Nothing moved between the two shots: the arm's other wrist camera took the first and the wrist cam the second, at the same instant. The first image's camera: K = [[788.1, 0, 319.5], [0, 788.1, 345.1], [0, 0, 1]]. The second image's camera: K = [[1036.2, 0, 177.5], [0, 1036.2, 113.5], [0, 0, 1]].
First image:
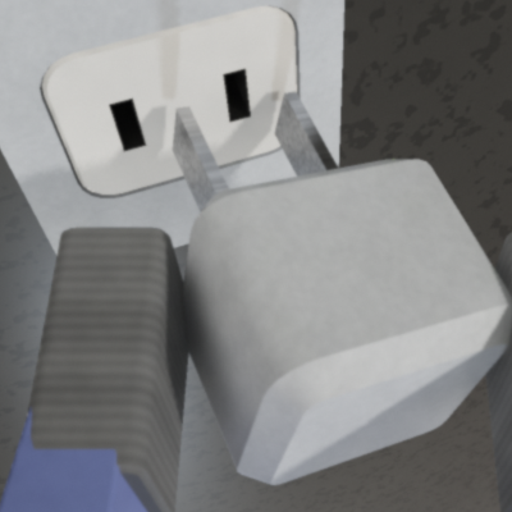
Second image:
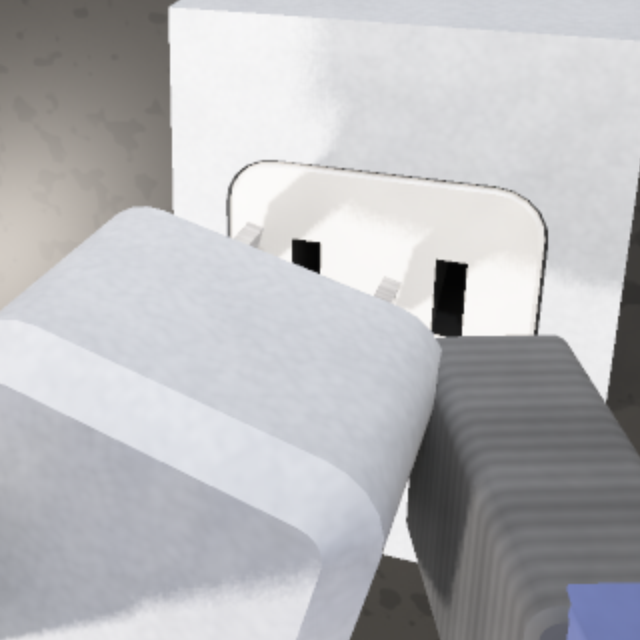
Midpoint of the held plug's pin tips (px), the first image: (232, 118)
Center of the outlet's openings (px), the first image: (183, 110)
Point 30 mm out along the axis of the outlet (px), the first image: (269, 331)
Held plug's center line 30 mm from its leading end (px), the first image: (343, 336)
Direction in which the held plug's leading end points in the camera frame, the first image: [-0.40, -0.83, 0.39]
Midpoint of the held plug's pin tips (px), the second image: (314, 279)
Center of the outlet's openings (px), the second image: (375, 288)
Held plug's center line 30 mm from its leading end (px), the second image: (179, 482)
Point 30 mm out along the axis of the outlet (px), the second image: (292, 514)
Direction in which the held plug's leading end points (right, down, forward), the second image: [0.40, -0.29, 0.87]
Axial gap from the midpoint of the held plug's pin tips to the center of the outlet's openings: 2.0 mm
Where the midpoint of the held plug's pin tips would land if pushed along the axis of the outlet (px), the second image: (319, 269)
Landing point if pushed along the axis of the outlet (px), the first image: (227, 106)

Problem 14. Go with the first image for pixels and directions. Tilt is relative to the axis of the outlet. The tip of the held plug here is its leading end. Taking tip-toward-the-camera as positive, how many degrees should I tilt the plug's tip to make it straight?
-3 degrees

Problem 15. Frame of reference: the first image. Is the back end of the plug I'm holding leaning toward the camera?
No.

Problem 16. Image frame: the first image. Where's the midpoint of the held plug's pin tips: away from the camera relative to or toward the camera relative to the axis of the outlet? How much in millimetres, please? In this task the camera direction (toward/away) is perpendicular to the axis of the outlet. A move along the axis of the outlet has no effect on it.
Away, 1.8 mm

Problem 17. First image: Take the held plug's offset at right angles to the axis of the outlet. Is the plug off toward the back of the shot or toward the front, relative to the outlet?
Toward the back

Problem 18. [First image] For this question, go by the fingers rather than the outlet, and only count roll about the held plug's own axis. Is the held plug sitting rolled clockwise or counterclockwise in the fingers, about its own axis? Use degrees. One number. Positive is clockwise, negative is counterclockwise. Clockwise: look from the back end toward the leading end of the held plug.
14

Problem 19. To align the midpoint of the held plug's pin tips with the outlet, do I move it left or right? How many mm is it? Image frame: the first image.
Left, 4.9 mm

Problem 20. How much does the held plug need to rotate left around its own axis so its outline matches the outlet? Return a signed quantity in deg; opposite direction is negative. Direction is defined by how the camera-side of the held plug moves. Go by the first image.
13

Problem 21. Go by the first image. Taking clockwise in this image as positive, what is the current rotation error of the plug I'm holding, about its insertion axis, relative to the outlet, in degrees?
+13°

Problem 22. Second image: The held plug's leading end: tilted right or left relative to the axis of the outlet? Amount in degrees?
Right, 4 degrees

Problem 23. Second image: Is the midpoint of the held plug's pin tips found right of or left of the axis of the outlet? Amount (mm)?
Left, 5.2 mm

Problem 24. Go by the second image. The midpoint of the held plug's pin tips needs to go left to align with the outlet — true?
No
